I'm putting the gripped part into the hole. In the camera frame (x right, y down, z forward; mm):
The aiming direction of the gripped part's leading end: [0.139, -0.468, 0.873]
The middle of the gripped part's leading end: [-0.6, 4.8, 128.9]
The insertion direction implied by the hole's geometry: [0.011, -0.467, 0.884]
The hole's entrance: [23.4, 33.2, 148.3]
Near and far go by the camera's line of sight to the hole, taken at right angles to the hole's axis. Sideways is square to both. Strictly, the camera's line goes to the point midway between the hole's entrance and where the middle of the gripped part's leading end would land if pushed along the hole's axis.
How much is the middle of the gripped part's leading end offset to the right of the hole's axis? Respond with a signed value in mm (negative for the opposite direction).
-19.6
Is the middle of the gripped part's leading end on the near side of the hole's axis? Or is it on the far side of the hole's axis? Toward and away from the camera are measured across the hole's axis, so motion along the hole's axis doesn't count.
Near side
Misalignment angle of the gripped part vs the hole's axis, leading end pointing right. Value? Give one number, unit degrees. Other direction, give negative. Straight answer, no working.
7
